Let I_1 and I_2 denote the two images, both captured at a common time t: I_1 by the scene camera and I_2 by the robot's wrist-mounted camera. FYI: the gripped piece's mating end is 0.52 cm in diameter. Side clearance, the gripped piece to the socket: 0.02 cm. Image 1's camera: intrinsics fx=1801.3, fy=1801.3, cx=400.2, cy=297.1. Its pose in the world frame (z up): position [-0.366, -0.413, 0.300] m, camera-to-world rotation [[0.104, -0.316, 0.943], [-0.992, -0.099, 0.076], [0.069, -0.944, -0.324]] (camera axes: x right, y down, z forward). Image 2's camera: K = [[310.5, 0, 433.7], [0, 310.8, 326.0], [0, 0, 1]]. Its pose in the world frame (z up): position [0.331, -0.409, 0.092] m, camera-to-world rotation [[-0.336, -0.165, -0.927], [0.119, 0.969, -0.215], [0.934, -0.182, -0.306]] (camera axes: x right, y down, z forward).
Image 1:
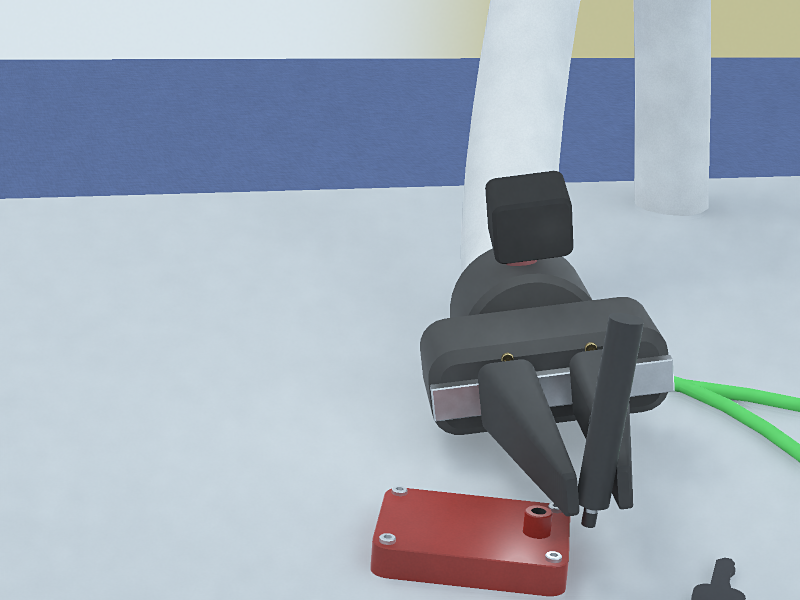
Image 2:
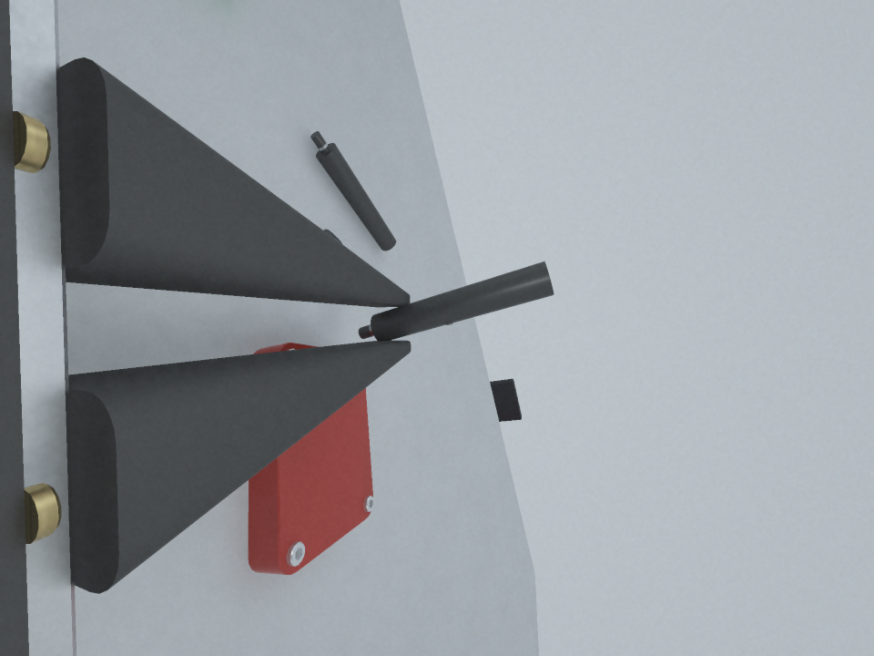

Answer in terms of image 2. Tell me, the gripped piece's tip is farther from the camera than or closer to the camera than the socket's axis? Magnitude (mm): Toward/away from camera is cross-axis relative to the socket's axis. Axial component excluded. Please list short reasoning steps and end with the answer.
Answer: Image 2: leading end at (361, 333), socket at (349, 375)
Image 1: leading end at (588, 524), socket at (538, 511)
Let g be the gap along the axis, d the offset away from image 2's camera, and s the offset downward in image 2
s ≈ -15.7 mm
In image 2 it looks 7.2 mm out along the axis: 0.83 g + 0.56 d + 0.04 s = 7.2
In image 1 it looks -2.9 mm out along the axis: 0.9 g - 0.42 d - 0.08 s = -2.9
Solving: g = 1.1 mm, d = 12.3 mm
So: farther, 12.3 mm
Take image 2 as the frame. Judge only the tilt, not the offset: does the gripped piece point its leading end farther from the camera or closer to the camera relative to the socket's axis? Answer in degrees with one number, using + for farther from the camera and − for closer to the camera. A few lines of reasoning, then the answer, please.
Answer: Leading end at (361, 333)
50 mm back along its center line: (473, 300)
If it were straight, that would be at (476, 310)
The difference has a component of 0.7 px closer to the camera
At about 0.51 px/mm, that's 0.7 / 0.51 = 1.4 mm
Its tail end leans asin(1.4 / 50) = 2° that way, so its leading end points farther from the camera
So: 2
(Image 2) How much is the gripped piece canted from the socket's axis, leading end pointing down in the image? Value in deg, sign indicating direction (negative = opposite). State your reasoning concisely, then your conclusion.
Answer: Leading end at (361, 333)
50 mm back along its center line: (473, 300)
If it were straight, that would be at (476, 310)
The difference has a component of 9.6 px up in the image
At about 2.66 px/mm, that's 9.6 / 2.66 = 3.6 mm
Its tail end leans asin(3.6 / 50) = 4° that way, so its leading end points down in the image
So: 4
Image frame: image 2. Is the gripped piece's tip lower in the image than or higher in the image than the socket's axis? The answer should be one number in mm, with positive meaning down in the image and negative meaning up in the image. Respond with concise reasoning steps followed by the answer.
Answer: Leading end at (361, 333), socket at (349, 375)
Gap along the axis ≈ 1.1 mm
Pushed straight in, it lands at (359, 333)
Its miss has a component of 38.6 px up in the image
Scale that way ≈ 2.45 px/mm
Offset = 38.6 / 2.45 = 15.8 mm
So: -15.8
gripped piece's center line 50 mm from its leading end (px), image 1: (612, 393)
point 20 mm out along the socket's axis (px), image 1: (544, 460)
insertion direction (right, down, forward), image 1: [-0.07, 0.94, 0.32]
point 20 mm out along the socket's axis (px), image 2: (395, 367)
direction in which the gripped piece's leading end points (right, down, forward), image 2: [-0.91, 0.25, 0.33]
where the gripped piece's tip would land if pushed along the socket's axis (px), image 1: (587, 527)
